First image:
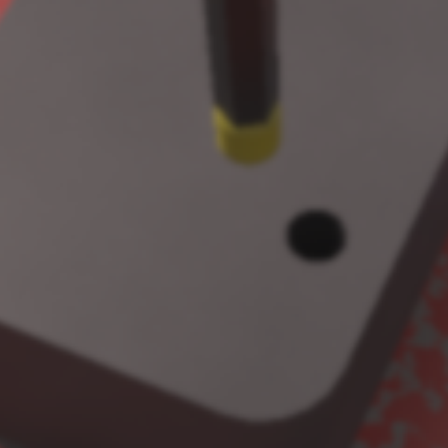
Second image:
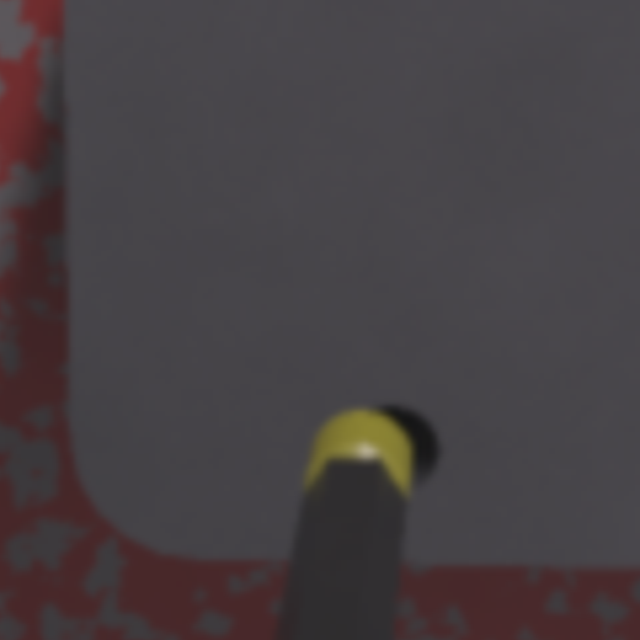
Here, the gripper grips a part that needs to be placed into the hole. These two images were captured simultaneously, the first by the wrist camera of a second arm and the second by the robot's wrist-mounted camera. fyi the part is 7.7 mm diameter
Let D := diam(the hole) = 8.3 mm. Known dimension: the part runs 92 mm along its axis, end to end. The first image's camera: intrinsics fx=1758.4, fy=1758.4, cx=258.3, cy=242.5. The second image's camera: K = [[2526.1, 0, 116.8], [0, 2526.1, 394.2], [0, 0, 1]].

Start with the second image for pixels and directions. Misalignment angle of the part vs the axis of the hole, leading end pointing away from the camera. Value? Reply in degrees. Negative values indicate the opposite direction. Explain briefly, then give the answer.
If it were straight, the part would be seen about 21° from end-on
It's seen about 21° from end-on
Its back end leans 21 - 21 = 0°
=> 0
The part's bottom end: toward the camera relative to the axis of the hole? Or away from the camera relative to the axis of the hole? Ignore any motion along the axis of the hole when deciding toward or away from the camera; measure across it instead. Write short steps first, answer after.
The second image: leading end at (361, 454), hole at (391, 450)
The first image: leading end at (249, 141), hole at (316, 235)
Let g be the gap along the axis, d the offset away from the second image's camera, and s the offset to the right in the second image
s ≈ -2.5 mm
In the second image it looks 0.1 mm out along the axis: 0.36 g + 0.93 d + 0.01 s = 0.1
In the first image it looks 10.7 mm out along the axis: 0.5 g - 0.22 d + 0.84 s = 10.7
Solving: g = 21.9 mm, d = -8.4 mm
=> Toward
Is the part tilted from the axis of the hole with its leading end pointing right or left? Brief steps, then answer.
Leading end at (361, 454)
30 mm back along its center line: (337, 615)
If it were straight, that would be at (370, 618)
The difference has a component of 32.8 px left
At about 15.15 px/mm, that's 32.8 / 15.15 = 2.2 mm
Its back end leans asin(2.2 / 30) = 4° that way, so its leading end points right
=> Right
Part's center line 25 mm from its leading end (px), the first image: (241, 25)
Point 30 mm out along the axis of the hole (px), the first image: (325, 104)
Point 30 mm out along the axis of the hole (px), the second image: (404, 594)
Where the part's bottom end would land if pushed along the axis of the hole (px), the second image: (356, 362)
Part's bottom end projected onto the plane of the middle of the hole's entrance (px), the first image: (249, 233)
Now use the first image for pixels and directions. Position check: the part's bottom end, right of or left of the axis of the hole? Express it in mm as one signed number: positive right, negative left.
-8.7
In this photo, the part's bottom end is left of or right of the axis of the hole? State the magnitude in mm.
Left, 8.7 mm
